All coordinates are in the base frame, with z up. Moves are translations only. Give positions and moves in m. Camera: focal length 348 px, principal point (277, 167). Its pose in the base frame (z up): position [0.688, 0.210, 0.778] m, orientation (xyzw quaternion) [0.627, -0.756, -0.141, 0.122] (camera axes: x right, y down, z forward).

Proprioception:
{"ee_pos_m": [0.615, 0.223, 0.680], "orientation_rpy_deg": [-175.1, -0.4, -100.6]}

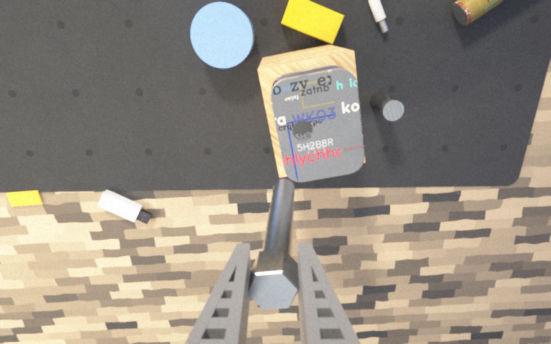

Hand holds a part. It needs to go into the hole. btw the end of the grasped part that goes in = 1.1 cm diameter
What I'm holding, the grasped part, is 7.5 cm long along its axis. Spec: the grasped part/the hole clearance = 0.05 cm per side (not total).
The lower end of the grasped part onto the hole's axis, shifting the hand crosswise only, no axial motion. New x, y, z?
[0.635, 0.208, 0.680]

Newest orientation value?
[-175.1, -0.4, -100.6]

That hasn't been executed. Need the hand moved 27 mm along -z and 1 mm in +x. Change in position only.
[0.001, 0.000, -0.027]
